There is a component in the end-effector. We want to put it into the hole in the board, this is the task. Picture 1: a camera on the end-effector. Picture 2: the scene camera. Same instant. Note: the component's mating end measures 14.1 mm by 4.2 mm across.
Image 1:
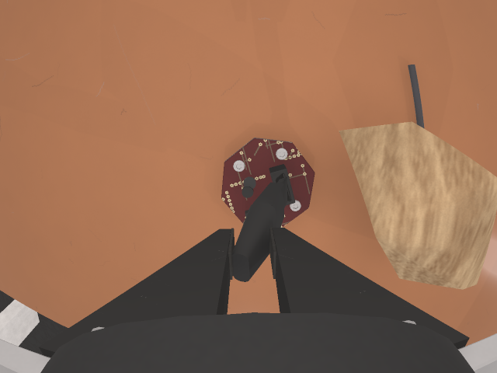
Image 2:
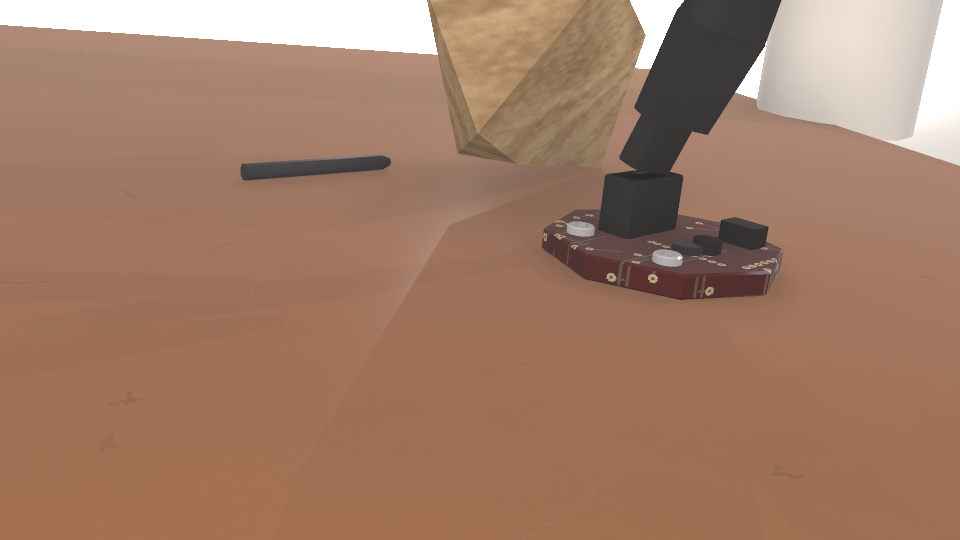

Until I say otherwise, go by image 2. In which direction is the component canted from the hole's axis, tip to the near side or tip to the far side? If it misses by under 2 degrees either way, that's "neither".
far side

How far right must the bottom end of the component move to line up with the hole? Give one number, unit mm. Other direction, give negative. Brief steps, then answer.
Tip at x=646, y=167, hole at x=645, y=174
Gap along the axis ≈ 1.6 mm
Pushed straight in, it lands at x=645, y=174
Its miss has a component of 0.1 px right
Scale that way ≈ 4.56 px/mm
Offset = 0.1 / 4.56 = 0.0 mm
=> 0.0

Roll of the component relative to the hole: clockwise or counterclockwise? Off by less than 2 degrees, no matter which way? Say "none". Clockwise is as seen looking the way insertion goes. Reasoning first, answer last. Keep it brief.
Across its tip, its midline runs from x=623, y=163 to x=667, y=171
Matched to the hole, that would run from x=628, y=167 to x=663, y=167
So it's rolled about 15° clockwise
=> clockwise

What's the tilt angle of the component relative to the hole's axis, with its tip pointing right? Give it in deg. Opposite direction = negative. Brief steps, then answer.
Tip at x=646, y=167
30 mm back along its center line: x=712, y=44
If it were straight, that would be at x=666, y=28
The difference has a component of 48.1 px right
At about 4.85 px/mm, that's 48.1 / 4.85 = 9.9 mm
Its tail end leans asin(9.9 / 30) = 19° that way, so its tip points left
=> -19
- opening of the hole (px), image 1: x=283, y=188
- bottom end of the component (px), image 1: x=283, y=189
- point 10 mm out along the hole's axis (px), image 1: x=285, y=194
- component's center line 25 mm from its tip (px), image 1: x=269, y=215
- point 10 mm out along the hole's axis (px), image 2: x=651, y=129
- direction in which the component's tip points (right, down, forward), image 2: [-0.38, 0.80, 0.46]
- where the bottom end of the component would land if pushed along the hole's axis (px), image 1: x=283, y=188

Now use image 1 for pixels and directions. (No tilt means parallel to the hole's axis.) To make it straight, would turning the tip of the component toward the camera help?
No

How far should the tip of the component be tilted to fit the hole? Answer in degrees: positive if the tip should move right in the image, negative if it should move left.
-21°

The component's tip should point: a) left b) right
a
